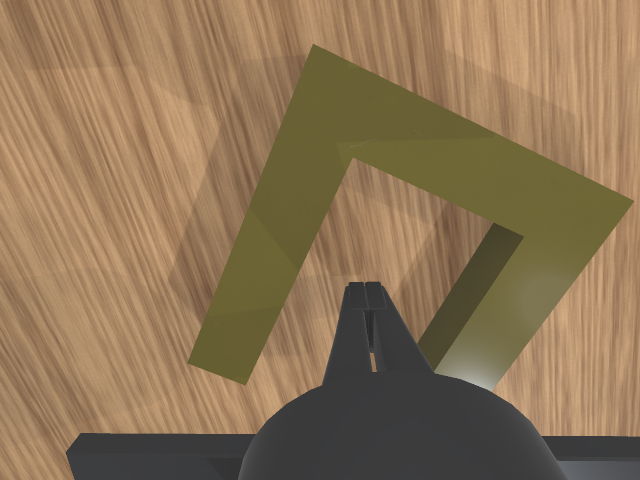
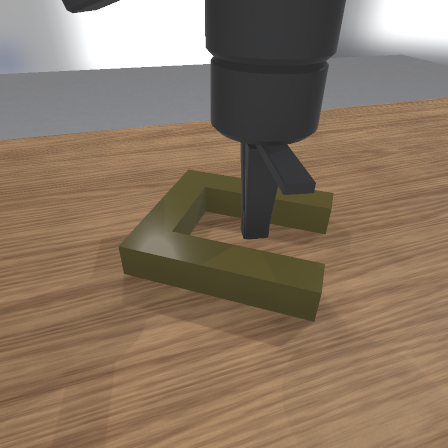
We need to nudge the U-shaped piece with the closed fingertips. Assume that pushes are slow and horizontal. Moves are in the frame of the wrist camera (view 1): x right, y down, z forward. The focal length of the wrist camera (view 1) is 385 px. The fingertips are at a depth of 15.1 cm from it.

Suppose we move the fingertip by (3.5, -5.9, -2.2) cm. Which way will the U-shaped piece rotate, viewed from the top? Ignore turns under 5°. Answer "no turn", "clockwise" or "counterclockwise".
no turn
